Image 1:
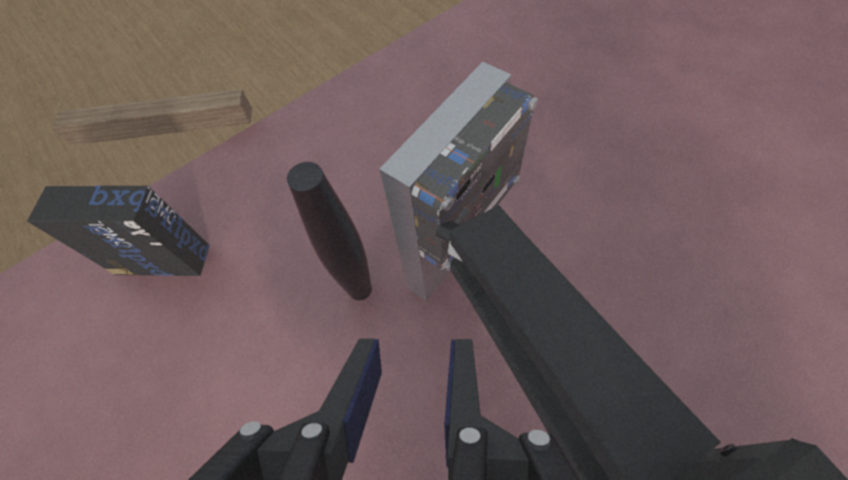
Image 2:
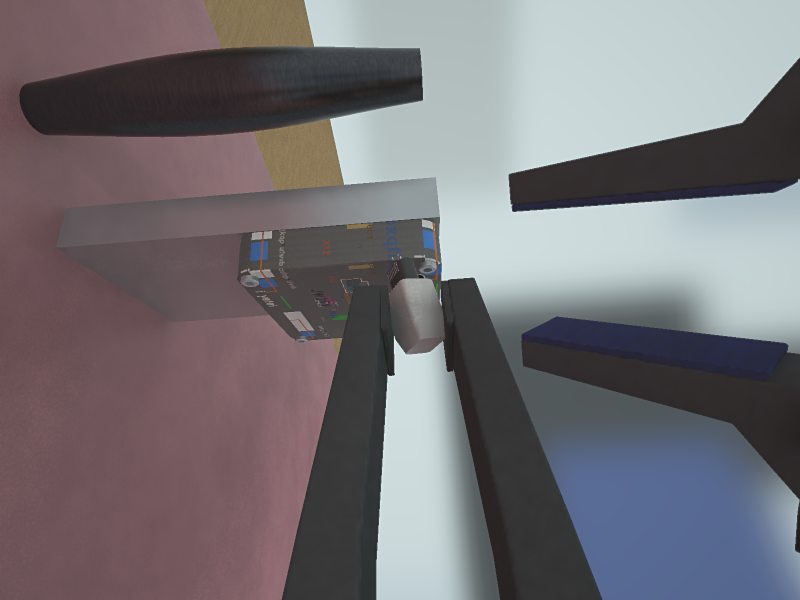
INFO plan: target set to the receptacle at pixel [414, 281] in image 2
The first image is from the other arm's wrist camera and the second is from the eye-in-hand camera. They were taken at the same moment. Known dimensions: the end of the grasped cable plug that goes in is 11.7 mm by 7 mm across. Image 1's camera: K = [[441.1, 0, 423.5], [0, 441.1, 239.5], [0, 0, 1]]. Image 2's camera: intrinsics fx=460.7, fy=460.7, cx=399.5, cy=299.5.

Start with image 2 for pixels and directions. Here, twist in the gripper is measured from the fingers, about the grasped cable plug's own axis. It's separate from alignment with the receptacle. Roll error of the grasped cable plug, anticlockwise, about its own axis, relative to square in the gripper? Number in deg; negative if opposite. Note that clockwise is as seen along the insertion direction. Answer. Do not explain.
-30

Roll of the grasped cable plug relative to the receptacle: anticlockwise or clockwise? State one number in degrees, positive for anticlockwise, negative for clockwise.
-30

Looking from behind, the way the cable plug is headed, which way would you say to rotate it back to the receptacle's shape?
Counterclockwise.

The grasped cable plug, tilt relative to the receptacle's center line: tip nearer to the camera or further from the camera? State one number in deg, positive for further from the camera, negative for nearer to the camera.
+3

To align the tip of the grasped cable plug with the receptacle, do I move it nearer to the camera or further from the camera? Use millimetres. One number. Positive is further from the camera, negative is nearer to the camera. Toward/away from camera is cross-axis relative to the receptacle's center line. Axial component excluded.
+20.3

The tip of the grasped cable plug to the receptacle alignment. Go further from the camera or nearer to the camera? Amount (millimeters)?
20.3 mm further

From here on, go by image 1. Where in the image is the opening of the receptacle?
(463, 189)

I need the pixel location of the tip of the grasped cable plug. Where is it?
(443, 228)

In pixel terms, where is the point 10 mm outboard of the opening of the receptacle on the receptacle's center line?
(481, 199)

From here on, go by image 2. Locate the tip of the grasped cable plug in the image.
(399, 266)

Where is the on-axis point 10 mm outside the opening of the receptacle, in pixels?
(415, 304)

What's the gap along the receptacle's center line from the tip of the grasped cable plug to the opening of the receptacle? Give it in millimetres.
3.4 mm

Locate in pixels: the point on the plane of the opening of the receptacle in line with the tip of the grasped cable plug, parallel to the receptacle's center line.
(399, 258)

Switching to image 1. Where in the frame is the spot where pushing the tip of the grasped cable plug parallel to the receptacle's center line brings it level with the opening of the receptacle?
(437, 224)
